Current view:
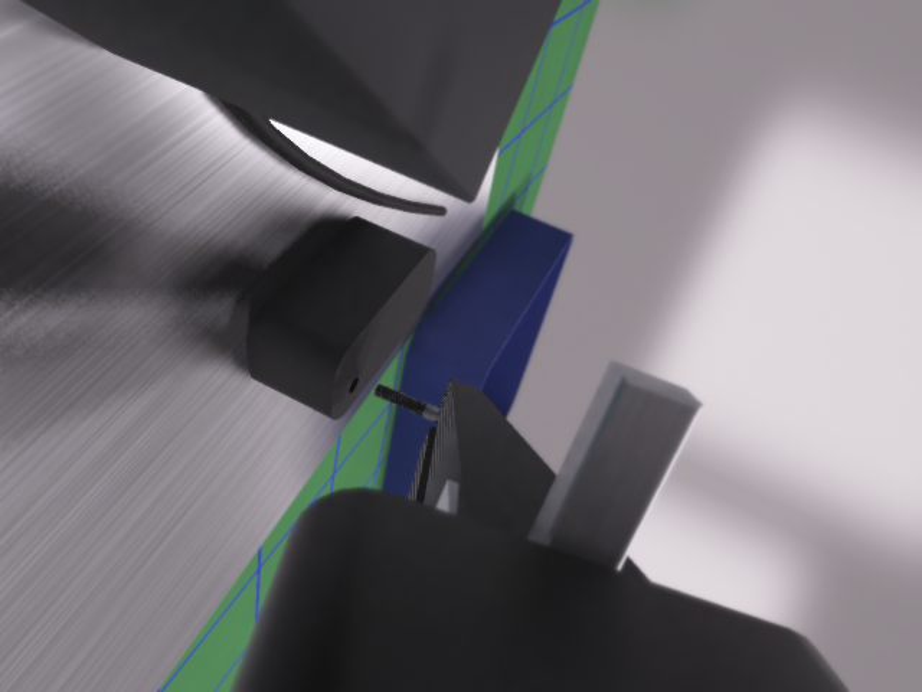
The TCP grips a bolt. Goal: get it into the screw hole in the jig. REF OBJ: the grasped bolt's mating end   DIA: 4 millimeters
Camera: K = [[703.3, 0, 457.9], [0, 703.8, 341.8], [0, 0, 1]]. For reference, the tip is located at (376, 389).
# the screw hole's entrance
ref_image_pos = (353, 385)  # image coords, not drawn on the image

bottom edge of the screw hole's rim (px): (349, 393)
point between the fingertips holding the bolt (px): (450, 416)
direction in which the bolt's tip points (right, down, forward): [-0.92, -0.38, 0.11]
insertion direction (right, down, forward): [-0.89, -0.41, 0.19]
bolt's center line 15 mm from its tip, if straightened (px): (425, 412)
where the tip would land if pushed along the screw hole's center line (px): (357, 379)
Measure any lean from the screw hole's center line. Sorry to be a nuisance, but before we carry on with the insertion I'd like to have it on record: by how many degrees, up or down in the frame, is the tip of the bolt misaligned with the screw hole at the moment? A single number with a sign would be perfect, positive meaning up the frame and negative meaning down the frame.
-3°
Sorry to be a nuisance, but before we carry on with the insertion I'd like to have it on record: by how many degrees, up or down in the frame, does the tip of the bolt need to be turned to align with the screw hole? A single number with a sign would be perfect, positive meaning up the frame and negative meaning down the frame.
+3°
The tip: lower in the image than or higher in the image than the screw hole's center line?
higher
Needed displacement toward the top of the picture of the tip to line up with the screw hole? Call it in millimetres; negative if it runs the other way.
-2
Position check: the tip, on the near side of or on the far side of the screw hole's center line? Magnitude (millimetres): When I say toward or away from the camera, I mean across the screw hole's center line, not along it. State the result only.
far side, 1 mm
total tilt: 5°
